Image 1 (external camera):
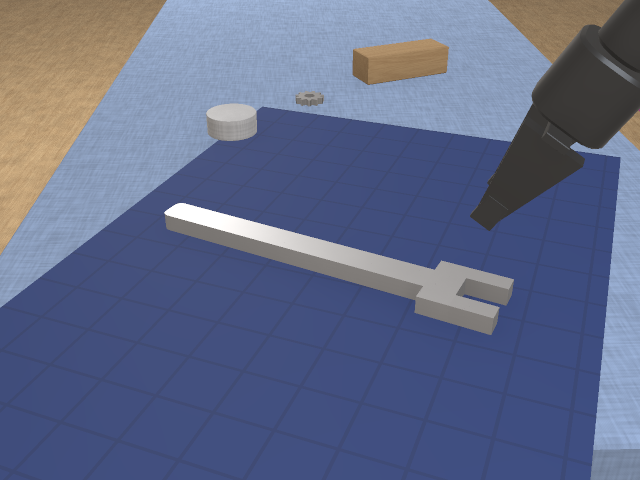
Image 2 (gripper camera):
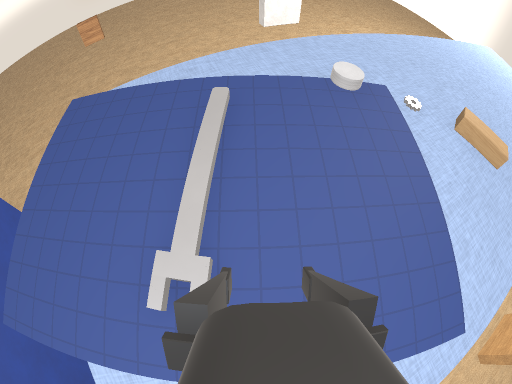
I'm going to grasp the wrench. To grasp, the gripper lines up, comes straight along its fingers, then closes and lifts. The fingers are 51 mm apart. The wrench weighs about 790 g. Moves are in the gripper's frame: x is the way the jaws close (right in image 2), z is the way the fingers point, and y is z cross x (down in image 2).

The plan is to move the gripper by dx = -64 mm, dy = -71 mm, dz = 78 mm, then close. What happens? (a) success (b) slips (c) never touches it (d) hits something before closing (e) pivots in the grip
a

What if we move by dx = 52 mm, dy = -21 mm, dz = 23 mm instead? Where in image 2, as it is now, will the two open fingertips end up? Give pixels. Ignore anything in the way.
(298, 242) and (356, 240)

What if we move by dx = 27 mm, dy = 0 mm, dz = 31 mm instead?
(266, 264) and (324, 262)
